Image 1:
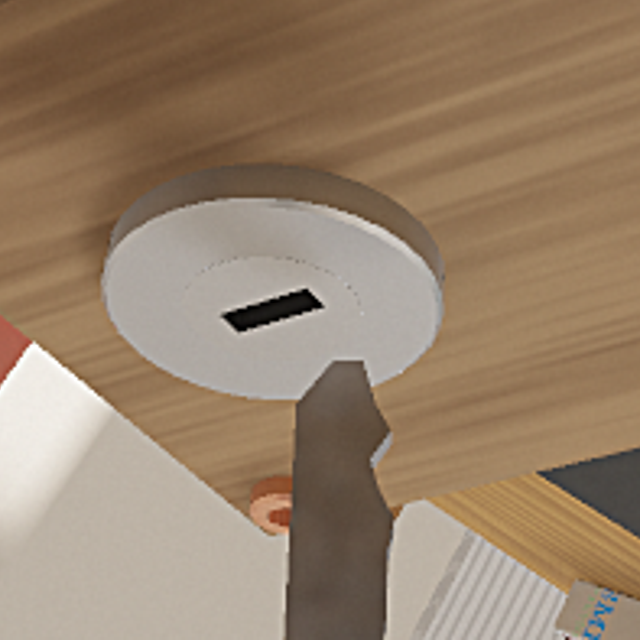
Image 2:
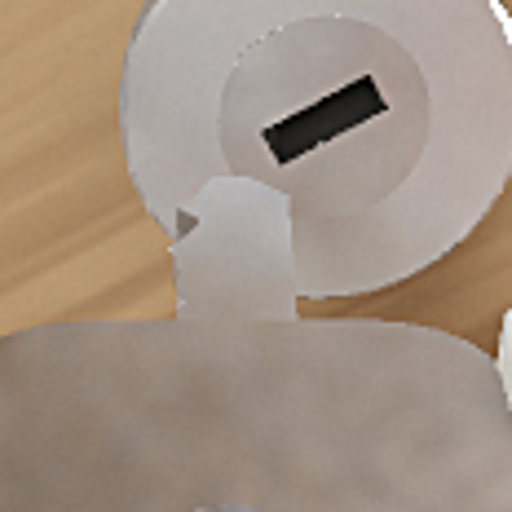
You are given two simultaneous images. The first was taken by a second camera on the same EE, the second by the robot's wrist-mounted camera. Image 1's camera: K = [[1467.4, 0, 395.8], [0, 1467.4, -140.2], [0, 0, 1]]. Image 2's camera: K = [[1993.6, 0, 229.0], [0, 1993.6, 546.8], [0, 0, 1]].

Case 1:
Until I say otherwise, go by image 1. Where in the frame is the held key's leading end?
x=348, y=367

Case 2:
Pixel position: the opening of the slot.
x=271, y=310

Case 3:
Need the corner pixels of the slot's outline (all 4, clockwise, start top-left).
x=218, y=314, x=306, y=287, x=325, y=306, x=238, y=332

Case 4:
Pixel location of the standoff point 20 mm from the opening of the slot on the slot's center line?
x=236, y=604

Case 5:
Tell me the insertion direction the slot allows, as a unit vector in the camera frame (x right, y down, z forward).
[0.04, -0.63, 0.77]

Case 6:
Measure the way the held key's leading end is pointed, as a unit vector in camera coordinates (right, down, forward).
[0.00, -0.68, 0.74]

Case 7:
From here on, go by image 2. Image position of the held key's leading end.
x=229, y=191

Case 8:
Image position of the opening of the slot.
x=324, y=120

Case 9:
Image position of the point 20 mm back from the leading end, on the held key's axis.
x=229, y=342

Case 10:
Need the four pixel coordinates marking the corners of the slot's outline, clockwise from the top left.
x=259, y=131, x=369, y=72, x=388, y=108, x=280, y=166

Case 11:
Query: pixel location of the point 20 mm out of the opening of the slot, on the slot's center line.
x=354, y=274

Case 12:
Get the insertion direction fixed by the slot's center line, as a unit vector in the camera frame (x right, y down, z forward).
[-0.04, -0.56, 0.82]

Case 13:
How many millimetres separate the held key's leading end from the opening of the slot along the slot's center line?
5.4 mm

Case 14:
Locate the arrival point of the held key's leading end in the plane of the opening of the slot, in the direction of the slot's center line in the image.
x=226, y=153

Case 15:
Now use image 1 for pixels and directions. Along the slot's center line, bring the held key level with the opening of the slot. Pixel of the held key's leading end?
x=353, y=296

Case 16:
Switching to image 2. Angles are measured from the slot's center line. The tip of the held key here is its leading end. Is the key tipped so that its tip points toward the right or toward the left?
Its tip points toward the right.

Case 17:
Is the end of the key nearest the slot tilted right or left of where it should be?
right

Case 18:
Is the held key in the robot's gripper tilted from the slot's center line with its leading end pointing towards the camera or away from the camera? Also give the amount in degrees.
3.6° away

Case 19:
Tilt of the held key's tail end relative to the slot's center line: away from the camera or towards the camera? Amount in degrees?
3.6° towards

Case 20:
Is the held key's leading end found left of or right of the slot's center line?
left

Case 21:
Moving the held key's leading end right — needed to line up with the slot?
yes

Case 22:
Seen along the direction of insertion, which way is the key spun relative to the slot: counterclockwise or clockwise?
It's spun clockwise.

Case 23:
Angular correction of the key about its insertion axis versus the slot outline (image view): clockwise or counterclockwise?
counterclockwise

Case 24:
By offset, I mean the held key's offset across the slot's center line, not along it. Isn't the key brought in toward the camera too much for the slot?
No

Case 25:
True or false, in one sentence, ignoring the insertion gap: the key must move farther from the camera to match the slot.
False, it must not move farther from the camera.

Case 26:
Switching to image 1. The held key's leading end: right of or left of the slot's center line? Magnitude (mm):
5.5 mm right

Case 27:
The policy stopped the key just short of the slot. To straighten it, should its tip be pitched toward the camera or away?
Its tip should be pitched away from the camera.

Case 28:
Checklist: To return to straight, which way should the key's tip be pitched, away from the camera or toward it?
The tip should be pitched 3.1° away from the camera.
